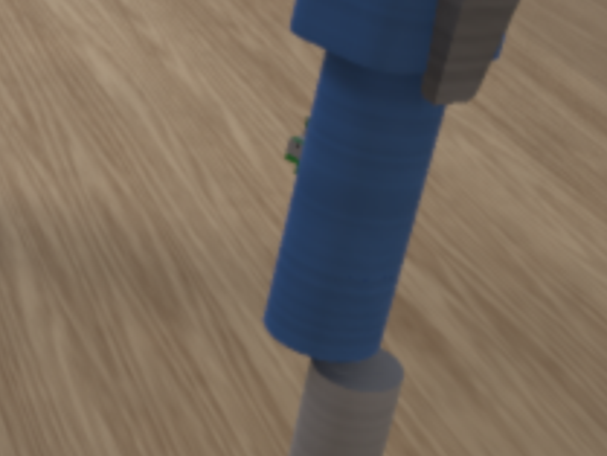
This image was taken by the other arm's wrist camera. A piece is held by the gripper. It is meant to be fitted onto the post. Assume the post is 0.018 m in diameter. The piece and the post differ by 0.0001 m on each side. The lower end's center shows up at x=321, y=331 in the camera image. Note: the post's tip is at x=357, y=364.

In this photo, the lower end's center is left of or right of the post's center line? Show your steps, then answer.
Lower end at x=321, y=331, post at x=357, y=364
Gap along the axis ≈ 3.2 mm
Pushed straight on, it lands at x=318, y=345
Its miss has a component of 42.4 px left
Scale that way ≈ 5.25 px/mm
Offset = 42.4 / 5.25 = 8.1 mm
So: left
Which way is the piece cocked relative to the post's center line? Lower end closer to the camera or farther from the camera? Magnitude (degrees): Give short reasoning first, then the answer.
If it were straight, the piece would be seen about 58° from end-on
It's seen about 62° from end-on
Its rear end leans 62 - 58 = 4° farther from the camera, so its lower end points closer to the camera
So: closer, 4°
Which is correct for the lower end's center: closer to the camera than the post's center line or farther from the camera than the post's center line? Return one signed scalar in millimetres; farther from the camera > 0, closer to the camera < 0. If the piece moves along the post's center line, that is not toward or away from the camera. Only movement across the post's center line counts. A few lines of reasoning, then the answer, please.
Lower end at x=321, y=331, post at x=357, y=364
Gap along the axis ≈ 3.2 mm
Pushed straight on, it lands at x=318, y=345
Its miss has a component of 9.6 px farther from the camera
Scale that way ≈ 2.75 px/mm
Offset = 9.6 / 2.75 = 3.5 mm
So: 3.5
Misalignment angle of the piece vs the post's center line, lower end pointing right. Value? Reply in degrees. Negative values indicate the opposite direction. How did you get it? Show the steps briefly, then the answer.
Lower end at x=321, y=331
50 mm back along its center line: x=381, y=92
If it were straight, that would be at x=373, y=97
The difference has a component of 6.2 px right
At about 5.71 px/mm, that's 6.2 / 5.71 = 1.1 mm
Its rear end leans asin(1.1 / 50) = 1° that way, so its lower end points left
So: -1
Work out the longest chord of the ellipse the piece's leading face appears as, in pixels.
120 px
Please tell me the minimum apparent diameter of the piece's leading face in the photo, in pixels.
55 px
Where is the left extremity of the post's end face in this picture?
x=311, y=353
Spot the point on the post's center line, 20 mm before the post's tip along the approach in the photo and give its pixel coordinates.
x=378, y=276
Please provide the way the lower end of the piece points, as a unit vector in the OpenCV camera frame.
[-0.13, 0.89, 0.44]
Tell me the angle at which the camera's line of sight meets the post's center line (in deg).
57°
